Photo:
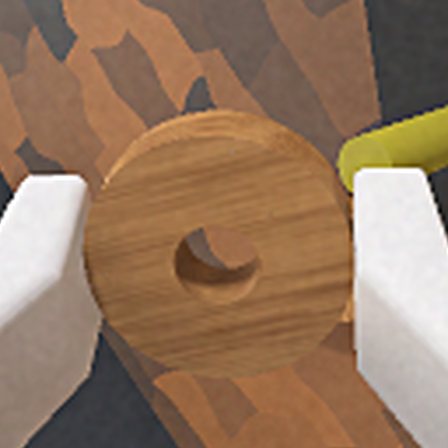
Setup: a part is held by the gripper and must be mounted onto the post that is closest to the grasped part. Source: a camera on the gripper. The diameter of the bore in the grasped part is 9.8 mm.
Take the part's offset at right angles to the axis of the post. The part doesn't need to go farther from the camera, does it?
No, it doesn't.
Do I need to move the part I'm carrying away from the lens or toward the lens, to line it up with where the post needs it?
I need to move it toward the lens.
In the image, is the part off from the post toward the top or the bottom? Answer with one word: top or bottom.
bottom
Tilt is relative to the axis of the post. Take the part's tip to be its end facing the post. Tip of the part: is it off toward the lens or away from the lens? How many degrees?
Away from the lens, 27°
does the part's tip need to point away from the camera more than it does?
no
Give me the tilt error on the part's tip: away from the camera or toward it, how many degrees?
Away from the camera, 27°
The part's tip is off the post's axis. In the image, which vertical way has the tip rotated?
Up
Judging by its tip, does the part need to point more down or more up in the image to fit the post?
down
